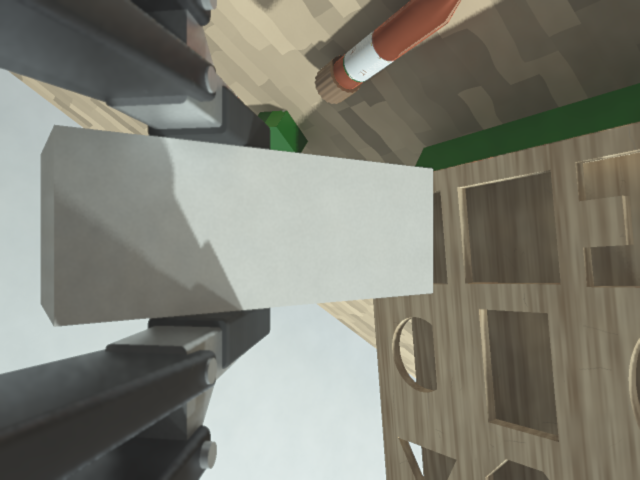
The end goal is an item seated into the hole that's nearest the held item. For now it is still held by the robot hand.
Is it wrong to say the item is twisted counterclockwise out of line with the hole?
Yes
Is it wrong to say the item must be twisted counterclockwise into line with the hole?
No
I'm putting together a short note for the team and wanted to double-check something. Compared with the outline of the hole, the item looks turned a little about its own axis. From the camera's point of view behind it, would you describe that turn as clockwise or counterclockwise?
Clockwise
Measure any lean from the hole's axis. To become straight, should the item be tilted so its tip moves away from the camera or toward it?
It should be tilted so its tip moves away from the camera.
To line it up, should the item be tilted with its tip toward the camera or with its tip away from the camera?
Tilt it 2° with its tip away from the camera.
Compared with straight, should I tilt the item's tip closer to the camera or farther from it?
Farther from the camera.
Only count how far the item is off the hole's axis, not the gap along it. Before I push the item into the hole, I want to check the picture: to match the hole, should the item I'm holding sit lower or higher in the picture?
lower
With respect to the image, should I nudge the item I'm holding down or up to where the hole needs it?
down
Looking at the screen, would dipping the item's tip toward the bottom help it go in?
No
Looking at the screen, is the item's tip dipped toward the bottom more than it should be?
Yes
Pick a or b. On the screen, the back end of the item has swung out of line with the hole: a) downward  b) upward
b
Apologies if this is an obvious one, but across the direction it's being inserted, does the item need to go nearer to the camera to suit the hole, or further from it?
nearer
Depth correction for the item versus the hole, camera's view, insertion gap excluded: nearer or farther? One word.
nearer
